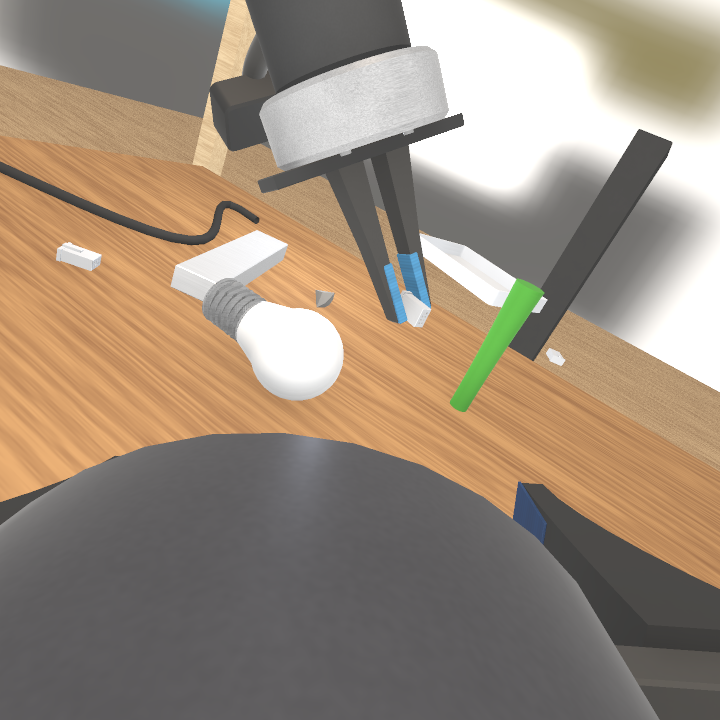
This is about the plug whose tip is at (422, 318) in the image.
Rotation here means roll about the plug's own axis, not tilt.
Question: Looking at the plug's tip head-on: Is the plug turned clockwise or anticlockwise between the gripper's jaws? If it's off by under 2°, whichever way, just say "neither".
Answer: clockwise
